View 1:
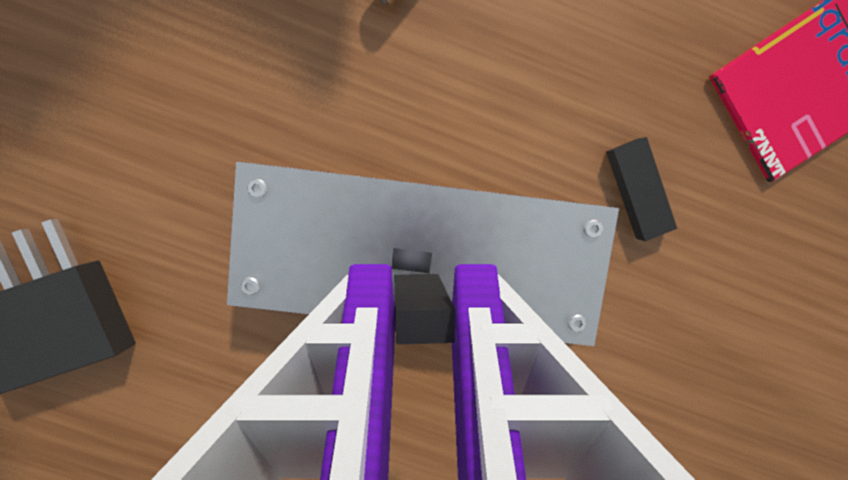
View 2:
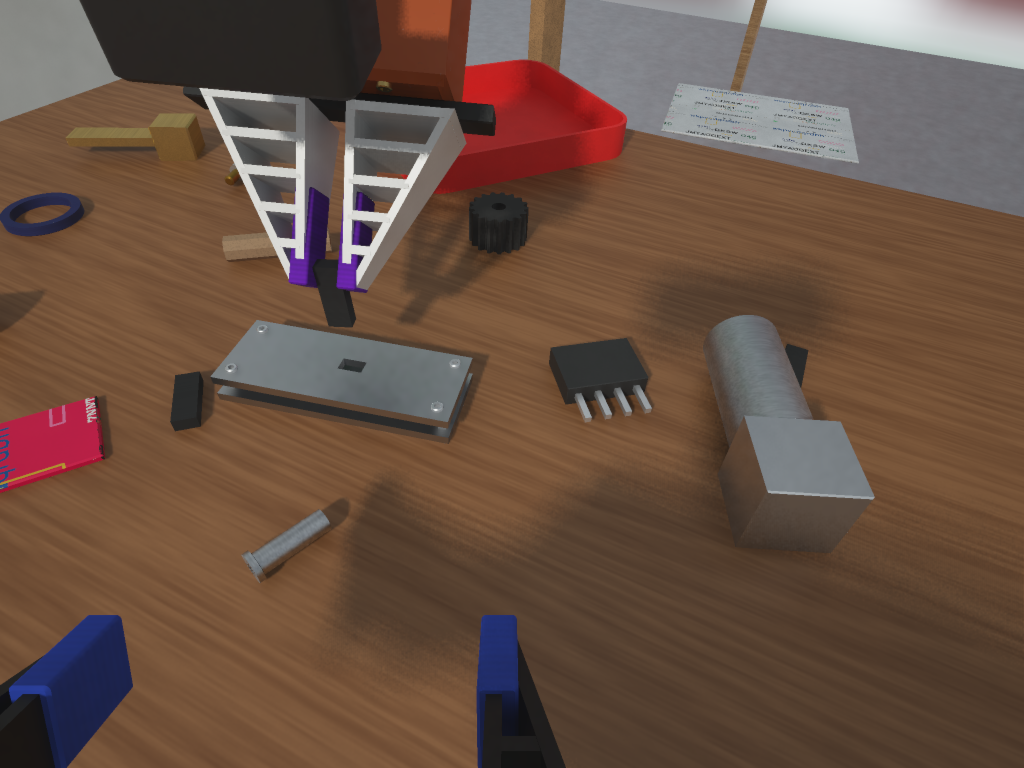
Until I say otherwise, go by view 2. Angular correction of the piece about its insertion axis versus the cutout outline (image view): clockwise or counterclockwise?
clockwise
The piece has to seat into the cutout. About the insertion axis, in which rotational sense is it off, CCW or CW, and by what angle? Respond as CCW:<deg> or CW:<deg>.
CCW:7
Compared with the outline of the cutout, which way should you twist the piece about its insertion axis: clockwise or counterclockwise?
Twist it clockwise.
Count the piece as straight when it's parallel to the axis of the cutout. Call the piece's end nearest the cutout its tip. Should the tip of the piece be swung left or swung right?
It should be swung left.
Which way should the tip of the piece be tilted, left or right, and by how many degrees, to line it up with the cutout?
Left, 3 degrees
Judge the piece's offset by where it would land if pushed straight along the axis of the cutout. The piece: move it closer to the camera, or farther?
Closer
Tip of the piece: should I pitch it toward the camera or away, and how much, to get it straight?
Away, 2°
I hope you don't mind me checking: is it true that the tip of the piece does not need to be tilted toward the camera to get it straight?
Yes
